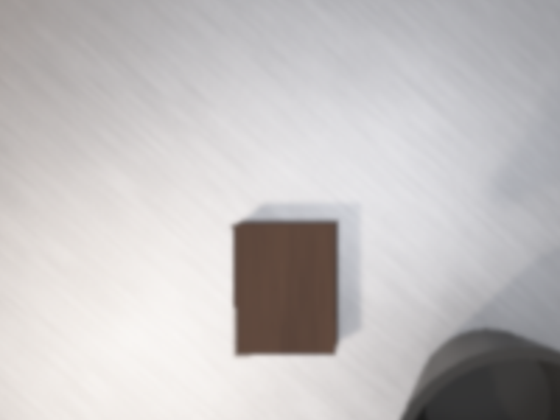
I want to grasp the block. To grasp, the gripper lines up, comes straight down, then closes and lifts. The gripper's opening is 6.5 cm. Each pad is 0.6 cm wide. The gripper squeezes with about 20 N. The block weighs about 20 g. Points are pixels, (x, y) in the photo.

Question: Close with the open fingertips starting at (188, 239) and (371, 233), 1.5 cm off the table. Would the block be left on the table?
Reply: No.
